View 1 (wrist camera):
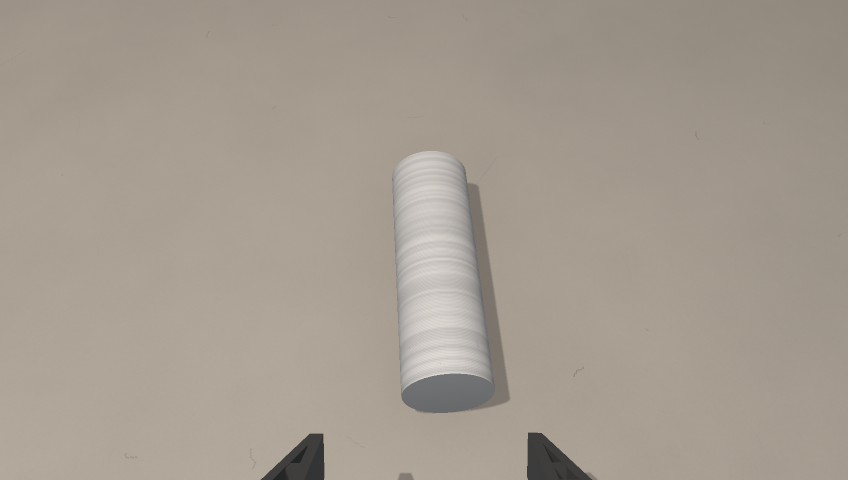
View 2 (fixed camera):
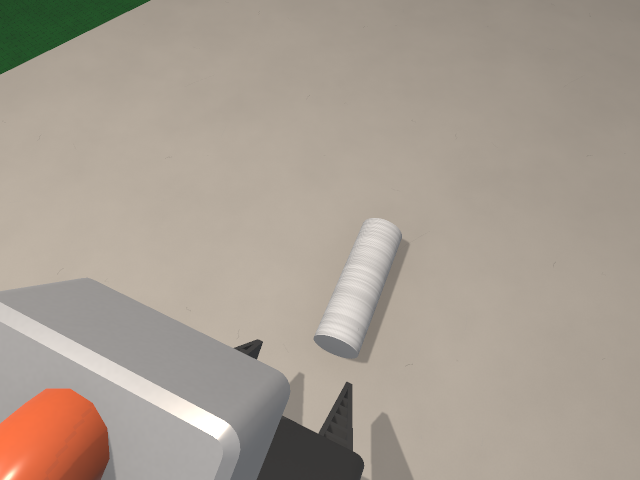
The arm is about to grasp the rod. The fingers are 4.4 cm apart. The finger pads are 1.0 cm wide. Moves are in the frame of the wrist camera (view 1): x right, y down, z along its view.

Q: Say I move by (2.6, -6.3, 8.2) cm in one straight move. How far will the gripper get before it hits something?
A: About 8.3 cm

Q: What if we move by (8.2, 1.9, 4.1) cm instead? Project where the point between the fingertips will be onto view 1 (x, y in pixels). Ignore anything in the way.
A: (718, 475)
